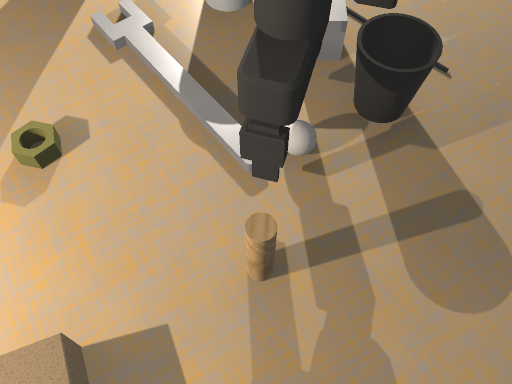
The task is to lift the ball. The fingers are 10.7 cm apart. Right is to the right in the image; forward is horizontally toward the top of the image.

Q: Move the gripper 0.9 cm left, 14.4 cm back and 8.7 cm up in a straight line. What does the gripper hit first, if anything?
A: The cylinder
